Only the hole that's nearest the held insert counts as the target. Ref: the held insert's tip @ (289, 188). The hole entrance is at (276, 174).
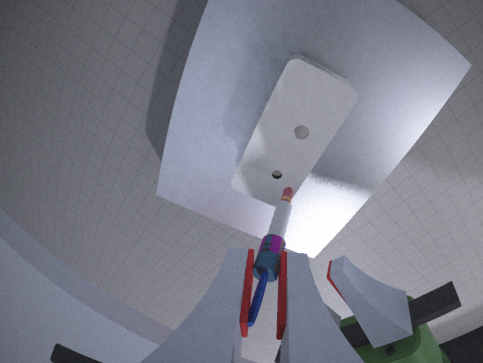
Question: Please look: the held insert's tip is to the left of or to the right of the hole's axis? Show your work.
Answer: Tip at (289, 188), hole at (276, 174)
Gap along the axis ≈ 9.6 mm
Pushed straight in, it lands at (290, 176)
Its miss has a component of 14.0 px right
Scale that way ≈ 2.12 px/mm
Offset = 14.0 / 2.12 = 6.6 mm
=> right
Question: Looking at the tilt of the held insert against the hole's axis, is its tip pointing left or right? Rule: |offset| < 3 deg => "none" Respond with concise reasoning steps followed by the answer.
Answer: Tip at (289, 188)
50 mm back along its center line: (261, 285)
If it were straight, that would be at (278, 288)
The difference has a component of 16.9 px left
At about 3.3 px/mm, that's 16.9 / 3.3 = 5.1 mm
Its rear end leans asin(5.1 / 50) = 6° that way, so its tip points right
=> right
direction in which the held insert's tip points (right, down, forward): [0.20, -0.62, 0.76]
